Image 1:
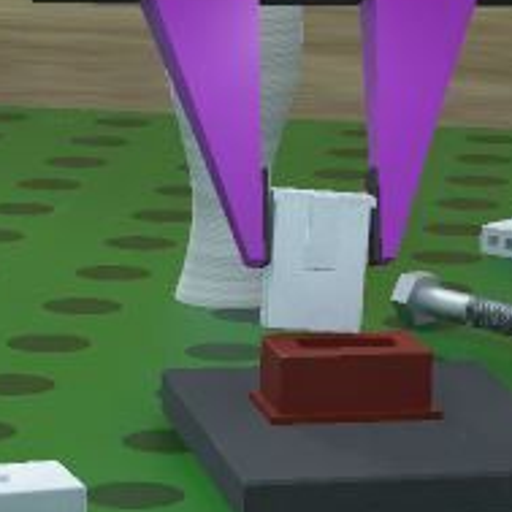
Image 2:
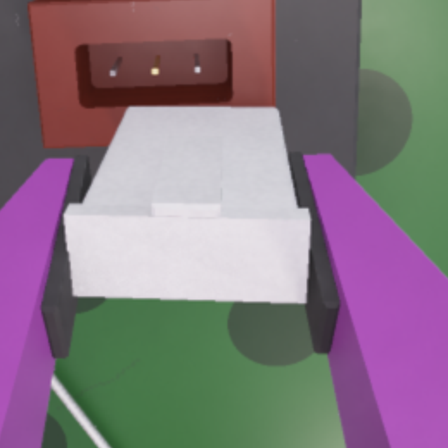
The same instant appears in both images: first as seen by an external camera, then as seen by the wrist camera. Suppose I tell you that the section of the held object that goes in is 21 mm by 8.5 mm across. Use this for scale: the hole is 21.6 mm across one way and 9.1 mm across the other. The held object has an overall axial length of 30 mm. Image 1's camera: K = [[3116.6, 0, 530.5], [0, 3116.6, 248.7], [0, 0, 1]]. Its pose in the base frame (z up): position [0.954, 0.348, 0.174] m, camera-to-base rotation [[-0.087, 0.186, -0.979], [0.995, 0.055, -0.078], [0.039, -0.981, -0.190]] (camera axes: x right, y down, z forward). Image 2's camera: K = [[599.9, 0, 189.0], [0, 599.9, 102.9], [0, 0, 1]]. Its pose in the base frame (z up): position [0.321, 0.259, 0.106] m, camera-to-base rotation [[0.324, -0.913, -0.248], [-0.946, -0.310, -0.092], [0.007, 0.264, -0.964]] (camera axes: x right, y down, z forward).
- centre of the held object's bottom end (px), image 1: (309, 328)
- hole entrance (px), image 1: (346, 342)
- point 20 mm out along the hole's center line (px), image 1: (349, 251)
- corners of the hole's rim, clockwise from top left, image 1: (293, 339), (390, 336), (400, 345), (301, 348)
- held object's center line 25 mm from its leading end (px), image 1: (319, 214)
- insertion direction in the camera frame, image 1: [-0.04, 0.98, 0.19]
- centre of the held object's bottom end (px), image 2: (202, 134)
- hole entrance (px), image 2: (154, 73)
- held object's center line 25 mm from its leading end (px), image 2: (190, 231)
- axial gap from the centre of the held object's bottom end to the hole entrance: 1.2 mm
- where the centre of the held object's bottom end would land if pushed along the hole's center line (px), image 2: (202, 131)
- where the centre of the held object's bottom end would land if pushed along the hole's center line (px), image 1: (309, 334)
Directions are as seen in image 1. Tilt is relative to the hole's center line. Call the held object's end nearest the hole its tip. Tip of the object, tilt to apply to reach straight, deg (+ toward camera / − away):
-5°
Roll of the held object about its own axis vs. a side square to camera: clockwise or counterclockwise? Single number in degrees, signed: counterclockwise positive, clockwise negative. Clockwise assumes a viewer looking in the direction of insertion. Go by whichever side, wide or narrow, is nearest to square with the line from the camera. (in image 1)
12
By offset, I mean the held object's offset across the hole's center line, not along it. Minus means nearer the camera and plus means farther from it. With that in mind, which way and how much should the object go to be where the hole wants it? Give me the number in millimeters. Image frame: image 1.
-7.1 mm
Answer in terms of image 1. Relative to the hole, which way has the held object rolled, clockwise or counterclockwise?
clockwise
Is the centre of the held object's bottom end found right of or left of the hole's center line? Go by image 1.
left
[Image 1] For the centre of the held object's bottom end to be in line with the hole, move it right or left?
right
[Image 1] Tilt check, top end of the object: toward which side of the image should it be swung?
Left
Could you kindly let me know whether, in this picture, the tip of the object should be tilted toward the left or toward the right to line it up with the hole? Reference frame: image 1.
The tip should be tilted toward the right.
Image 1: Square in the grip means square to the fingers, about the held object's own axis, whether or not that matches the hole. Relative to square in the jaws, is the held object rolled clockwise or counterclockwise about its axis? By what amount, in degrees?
0°
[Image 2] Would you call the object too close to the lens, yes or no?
No
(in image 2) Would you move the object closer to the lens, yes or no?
Yes
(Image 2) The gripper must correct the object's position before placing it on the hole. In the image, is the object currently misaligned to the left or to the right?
To the right
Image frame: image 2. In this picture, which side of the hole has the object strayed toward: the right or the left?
It has strayed toward the right.
